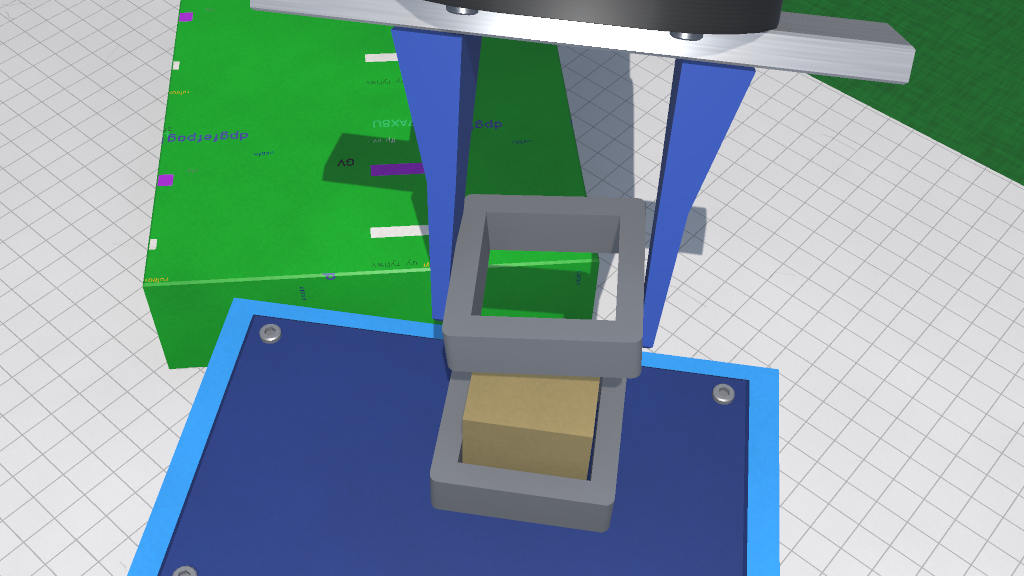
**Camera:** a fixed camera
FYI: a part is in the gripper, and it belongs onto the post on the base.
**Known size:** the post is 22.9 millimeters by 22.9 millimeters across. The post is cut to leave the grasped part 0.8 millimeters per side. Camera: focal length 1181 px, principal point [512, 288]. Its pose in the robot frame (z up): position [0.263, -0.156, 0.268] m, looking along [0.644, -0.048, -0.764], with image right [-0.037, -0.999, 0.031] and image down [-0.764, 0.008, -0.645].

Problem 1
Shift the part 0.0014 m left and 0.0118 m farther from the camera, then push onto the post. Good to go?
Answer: No. That move goes the wrong way. Swing the part's back end 5.1° right, pivoting on its leading end. Roll it 2.8° clockwise, as seen from its back end. Shift the part 0.0014 m left and 0.0118 m closer to the camera. Then slide it straight on.

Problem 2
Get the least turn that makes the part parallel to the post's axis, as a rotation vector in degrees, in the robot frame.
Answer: [5, -1, 0]

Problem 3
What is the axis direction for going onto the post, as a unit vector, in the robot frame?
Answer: [0.00, 0.00, -1.00]

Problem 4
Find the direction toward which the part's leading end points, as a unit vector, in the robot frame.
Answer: [-0.01, -0.09, -1.00]

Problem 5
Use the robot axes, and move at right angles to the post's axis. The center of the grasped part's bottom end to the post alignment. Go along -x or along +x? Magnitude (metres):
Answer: -x, 0.0115 m

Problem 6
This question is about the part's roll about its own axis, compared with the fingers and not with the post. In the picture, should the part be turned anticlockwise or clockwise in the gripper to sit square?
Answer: clockwise

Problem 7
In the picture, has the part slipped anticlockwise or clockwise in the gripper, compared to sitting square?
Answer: anticlockwise
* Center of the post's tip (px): [535, 375]
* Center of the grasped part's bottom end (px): [550, 301]
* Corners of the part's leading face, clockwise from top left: [469, 231], [644, 236], [641, 379], [446, 372]
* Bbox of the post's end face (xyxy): [462, 318, 604, 437]
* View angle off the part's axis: 40.1°
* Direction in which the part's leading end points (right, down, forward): [0.06, 0.65, 0.76]
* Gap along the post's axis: 0.0071 m
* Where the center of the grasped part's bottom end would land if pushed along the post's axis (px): [547, 325]
